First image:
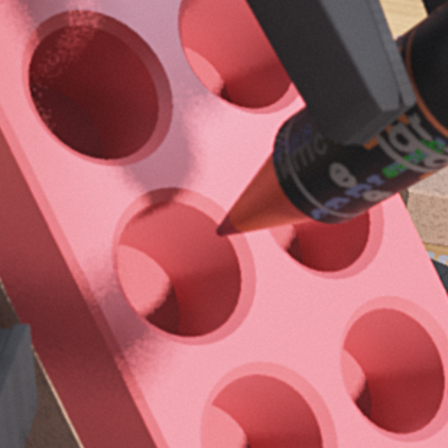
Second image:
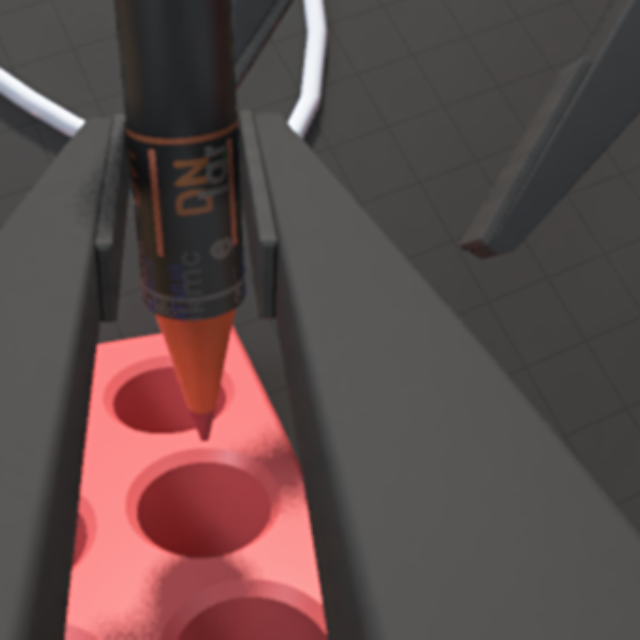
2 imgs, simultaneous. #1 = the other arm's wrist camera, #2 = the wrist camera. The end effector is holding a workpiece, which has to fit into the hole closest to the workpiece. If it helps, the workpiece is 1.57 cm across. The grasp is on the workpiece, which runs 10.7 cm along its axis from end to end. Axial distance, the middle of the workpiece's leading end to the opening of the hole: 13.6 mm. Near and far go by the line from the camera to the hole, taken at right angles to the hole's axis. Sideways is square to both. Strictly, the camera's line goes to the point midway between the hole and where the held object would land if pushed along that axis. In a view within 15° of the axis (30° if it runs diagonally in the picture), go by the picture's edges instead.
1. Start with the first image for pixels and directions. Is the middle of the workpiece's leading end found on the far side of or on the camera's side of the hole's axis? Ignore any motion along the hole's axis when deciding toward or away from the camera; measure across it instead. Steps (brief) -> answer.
The first image: leading end at (220, 231), hole at (186, 265)
The second image: leading end at (204, 438), hole at (202, 498)
Let g be the gap along the axis, d the offset away from the first image's camera, and s the offset downward in the first image
s ≈ -1.5 mm
In the first image it looks 7.1 mm out along the axis: 0.56 g + 0.83 d + 0.01 s = 7.1
In the second image it looks 9.3 mm out along the axis: 0.74 g - 0.2 d + 0.64 s = 9.3
Solving: g = 13.7 mm, d = -0.7 mm
Answer: Camera's side
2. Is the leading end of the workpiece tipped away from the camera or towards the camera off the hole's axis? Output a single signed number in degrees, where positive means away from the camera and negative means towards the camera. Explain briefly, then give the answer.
Leading end at (220, 231)
30 mm back along its center line: (335, 158)
If it were straight, that would be at (335, 156)
The difference has a component of 1.1 px towards the camera
At about 5.77 px/mm, that's 1.1 / 5.77 = 0.2 mm
Its back end leans asin(0.2 / 30) = 0° that way
Answer: 0
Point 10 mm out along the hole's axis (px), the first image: (216, 246)
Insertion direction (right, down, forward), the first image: [-0.49, 0.19, 0.85]
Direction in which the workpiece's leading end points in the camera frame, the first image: [-0.49, 0.18, 0.85]
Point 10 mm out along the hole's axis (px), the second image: (199, 451)
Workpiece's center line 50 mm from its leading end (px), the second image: (183, 152)
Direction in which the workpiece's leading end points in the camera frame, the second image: [0.08, 0.92, 0.38]
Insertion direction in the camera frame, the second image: [0.08, 0.92, 0.39]
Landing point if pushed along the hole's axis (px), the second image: (209, 503)
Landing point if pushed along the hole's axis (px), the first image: (178, 259)
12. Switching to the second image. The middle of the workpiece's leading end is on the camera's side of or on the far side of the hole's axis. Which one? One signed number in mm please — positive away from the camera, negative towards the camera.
-1.3
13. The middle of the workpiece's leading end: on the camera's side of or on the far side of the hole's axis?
Camera's side
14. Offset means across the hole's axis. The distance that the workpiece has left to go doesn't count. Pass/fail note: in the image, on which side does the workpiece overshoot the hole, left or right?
Right
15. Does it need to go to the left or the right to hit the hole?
left
